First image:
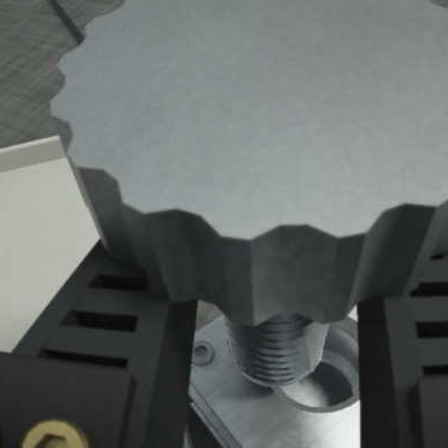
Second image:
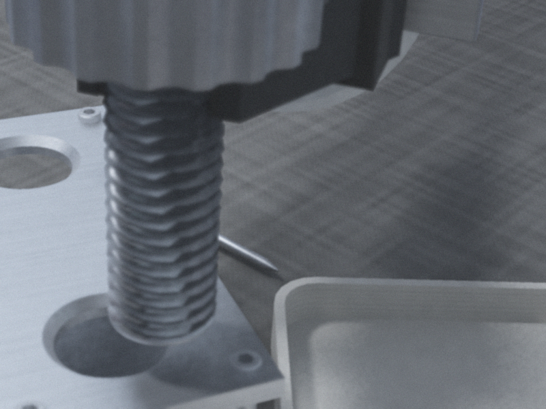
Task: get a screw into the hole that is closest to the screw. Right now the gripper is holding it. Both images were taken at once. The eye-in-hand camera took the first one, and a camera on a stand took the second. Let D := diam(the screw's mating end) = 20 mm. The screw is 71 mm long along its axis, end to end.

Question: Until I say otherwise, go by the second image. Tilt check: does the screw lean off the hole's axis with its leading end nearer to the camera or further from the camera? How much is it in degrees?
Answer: 0°
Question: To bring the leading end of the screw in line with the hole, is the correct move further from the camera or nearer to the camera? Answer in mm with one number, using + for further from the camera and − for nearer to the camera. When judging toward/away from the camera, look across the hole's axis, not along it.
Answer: 4
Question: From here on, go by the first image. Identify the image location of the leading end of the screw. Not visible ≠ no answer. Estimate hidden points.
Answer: (275, 345)
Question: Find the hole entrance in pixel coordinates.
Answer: (321, 359)
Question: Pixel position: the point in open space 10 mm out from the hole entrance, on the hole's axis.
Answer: (325, 340)
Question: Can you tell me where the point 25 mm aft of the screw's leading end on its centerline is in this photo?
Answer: (277, 283)
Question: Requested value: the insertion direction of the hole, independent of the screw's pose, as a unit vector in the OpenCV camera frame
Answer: [0.06, 0.71, 0.71]
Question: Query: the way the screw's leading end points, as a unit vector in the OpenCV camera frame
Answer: [0.06, 0.70, 0.71]
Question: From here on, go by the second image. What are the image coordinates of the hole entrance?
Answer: (111, 333)
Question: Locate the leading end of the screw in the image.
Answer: (162, 314)
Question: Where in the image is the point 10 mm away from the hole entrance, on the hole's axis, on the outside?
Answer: (110, 290)
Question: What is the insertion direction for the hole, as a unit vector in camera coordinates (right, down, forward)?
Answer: [-0.06, 0.85, 0.53]
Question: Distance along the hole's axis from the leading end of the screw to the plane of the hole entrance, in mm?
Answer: 7 mm
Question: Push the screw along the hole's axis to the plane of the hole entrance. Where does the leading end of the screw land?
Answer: (162, 345)
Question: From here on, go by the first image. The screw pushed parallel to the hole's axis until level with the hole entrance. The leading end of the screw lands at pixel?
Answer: (275, 358)
